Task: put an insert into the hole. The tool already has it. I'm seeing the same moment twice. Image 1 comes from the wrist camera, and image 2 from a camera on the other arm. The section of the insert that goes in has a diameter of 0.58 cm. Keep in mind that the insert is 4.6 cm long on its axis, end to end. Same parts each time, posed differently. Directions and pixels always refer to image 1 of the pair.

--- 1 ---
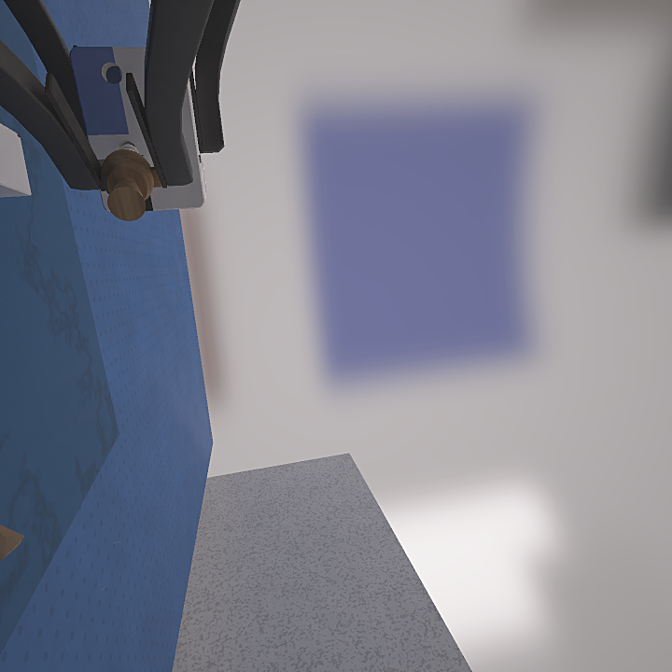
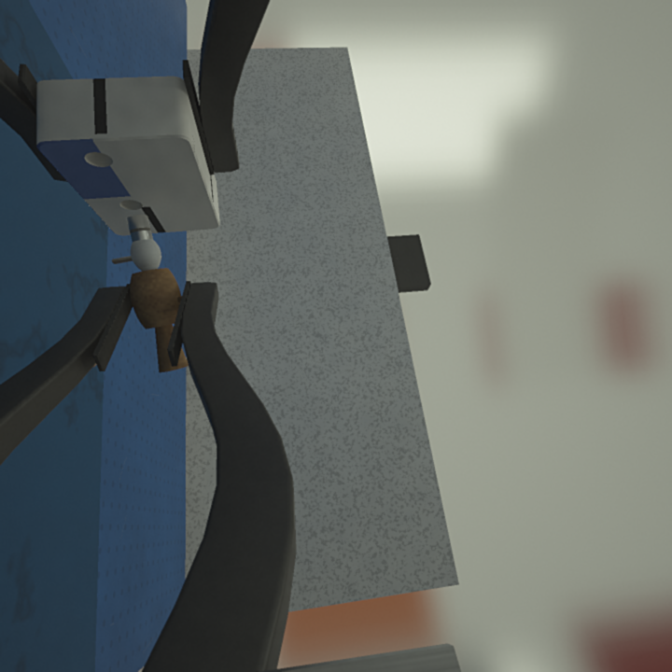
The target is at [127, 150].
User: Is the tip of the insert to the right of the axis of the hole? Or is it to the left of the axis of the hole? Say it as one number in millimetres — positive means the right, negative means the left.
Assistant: 1.1

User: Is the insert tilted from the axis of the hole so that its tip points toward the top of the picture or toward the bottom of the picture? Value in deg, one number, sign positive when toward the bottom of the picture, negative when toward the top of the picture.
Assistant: -16

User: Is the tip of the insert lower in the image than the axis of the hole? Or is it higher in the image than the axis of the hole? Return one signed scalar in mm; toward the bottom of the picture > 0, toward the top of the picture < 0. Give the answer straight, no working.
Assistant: 0.9

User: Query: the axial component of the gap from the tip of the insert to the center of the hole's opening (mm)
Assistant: 3.3 mm

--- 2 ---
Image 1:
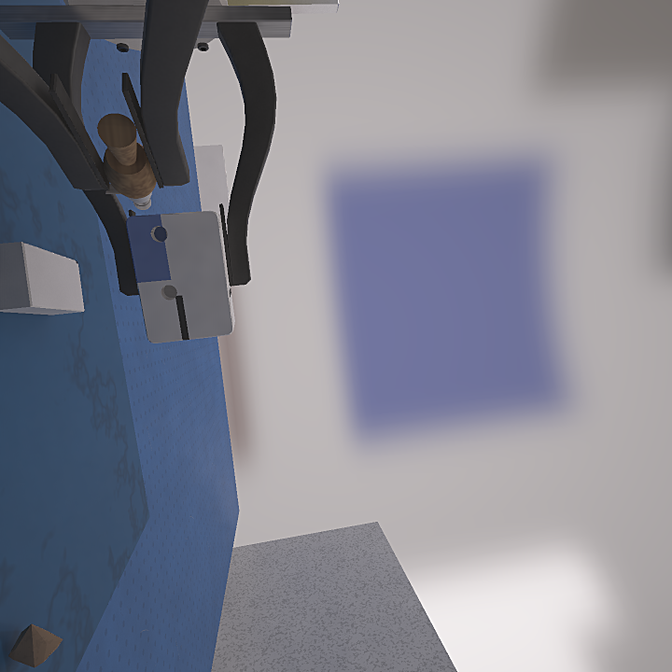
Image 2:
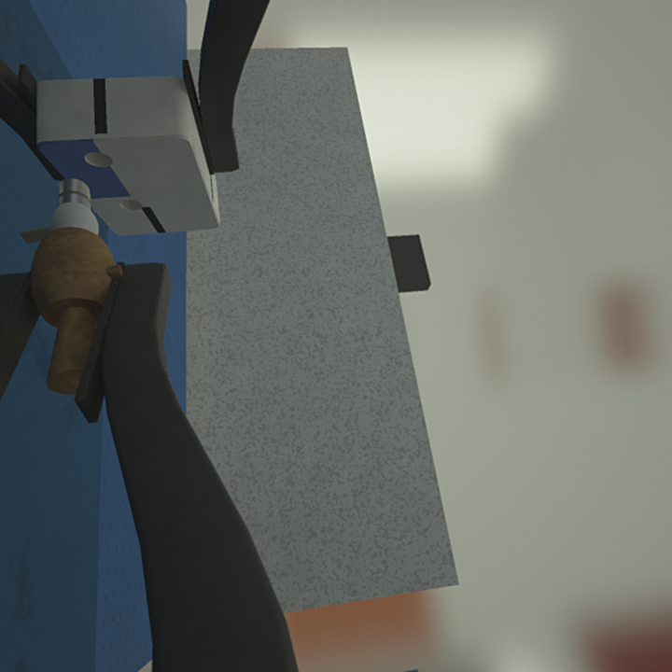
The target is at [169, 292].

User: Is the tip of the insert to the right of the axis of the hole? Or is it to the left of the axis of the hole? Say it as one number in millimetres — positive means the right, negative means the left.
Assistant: -3.5

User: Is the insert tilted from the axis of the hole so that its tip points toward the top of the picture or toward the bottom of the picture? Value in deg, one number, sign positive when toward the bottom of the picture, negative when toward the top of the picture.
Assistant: 19

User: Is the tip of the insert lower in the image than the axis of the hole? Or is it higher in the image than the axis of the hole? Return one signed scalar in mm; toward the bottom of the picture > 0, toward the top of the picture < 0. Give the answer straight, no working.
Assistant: -33.2

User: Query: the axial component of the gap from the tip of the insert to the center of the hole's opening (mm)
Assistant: 13.9 mm

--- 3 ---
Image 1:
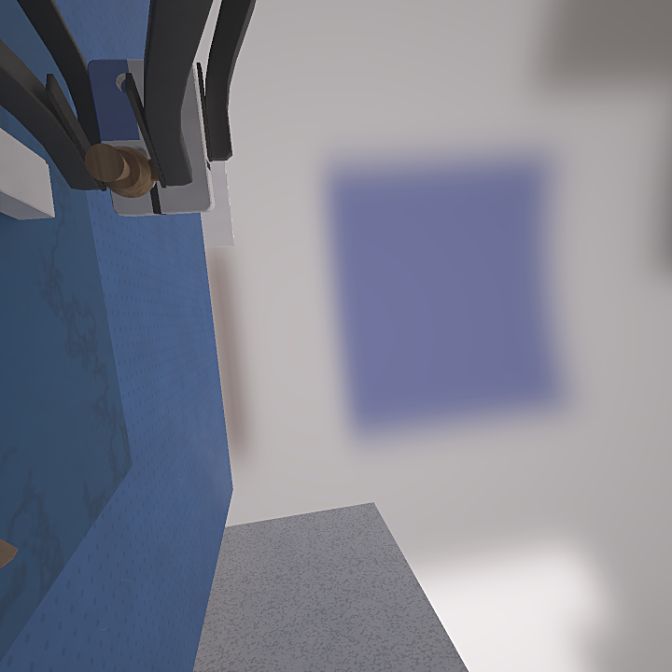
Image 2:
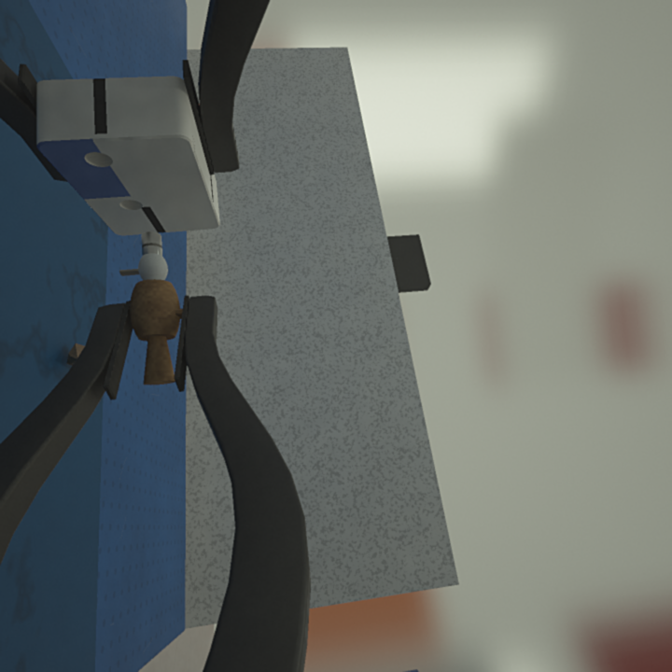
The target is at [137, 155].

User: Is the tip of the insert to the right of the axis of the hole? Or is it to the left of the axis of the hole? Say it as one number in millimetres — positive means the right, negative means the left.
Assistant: 3.2

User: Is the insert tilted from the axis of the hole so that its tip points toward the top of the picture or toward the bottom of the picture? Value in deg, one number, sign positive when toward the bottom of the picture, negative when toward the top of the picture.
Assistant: 0

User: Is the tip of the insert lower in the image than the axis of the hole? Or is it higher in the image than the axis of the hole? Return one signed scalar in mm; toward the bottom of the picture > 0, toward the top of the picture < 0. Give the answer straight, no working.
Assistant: 8.8

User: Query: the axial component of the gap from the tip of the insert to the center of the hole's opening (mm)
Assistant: 5.6 mm

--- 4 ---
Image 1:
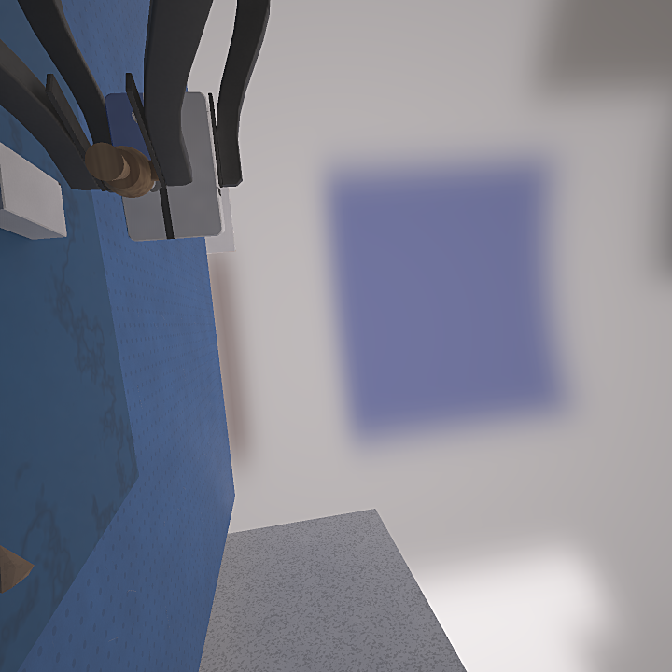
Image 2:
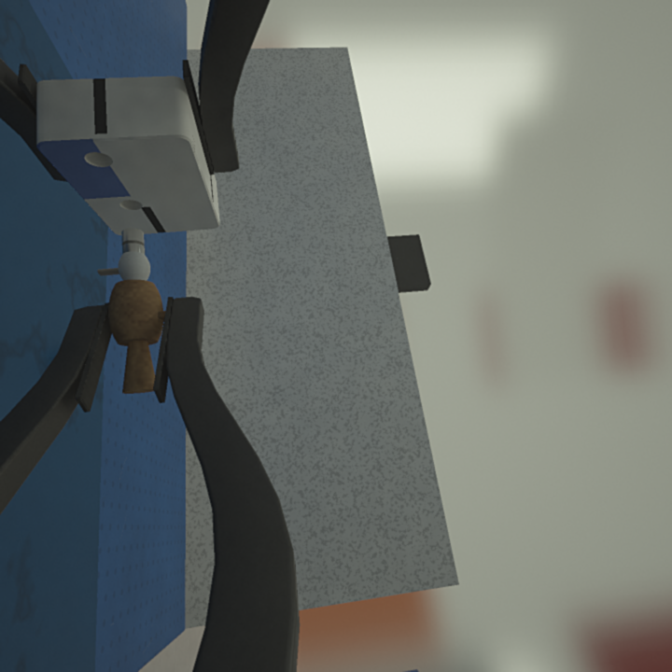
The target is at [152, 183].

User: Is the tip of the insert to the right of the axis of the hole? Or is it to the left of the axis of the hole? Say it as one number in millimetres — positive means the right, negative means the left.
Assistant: 0.0

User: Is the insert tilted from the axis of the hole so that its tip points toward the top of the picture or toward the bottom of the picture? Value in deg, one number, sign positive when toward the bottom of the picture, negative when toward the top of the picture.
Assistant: 0

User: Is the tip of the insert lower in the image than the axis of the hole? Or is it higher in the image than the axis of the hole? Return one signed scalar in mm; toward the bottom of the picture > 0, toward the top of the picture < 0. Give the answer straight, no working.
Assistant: 0.0

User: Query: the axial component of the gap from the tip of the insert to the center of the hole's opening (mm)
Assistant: 8.4 mm

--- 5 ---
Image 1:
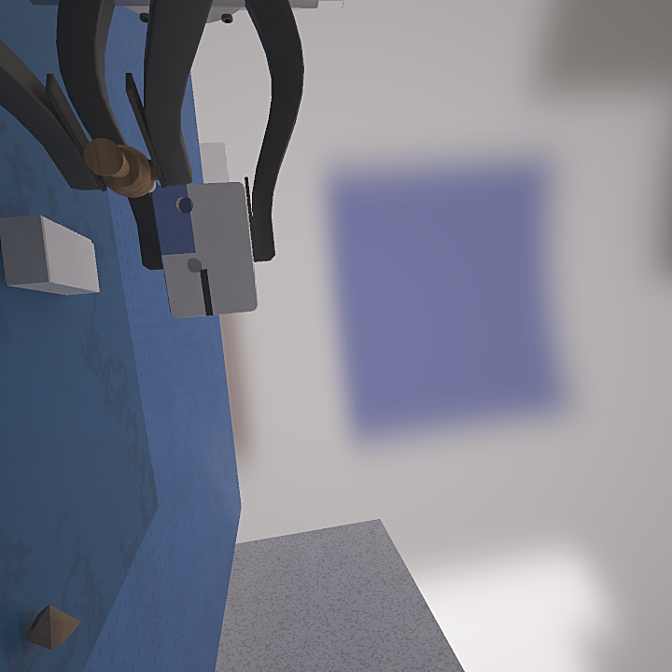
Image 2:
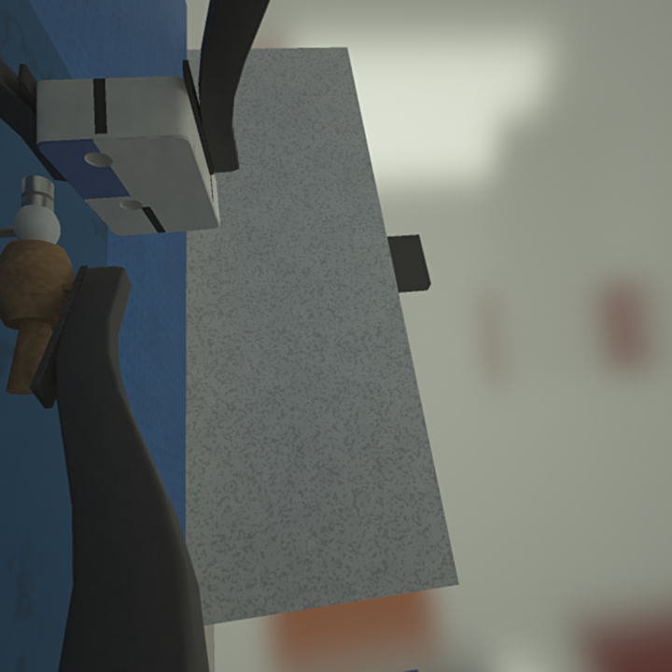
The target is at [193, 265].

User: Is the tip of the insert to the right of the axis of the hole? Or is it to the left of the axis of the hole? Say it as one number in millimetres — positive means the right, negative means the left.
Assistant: -12.0

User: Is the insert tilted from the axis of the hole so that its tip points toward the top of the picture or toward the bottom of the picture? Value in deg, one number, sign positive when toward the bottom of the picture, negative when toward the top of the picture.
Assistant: 3

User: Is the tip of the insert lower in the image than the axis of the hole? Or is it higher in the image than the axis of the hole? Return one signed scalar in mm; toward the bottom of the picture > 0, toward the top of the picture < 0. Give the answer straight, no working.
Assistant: -28.7

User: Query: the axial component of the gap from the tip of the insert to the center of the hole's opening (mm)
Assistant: 9.5 mm
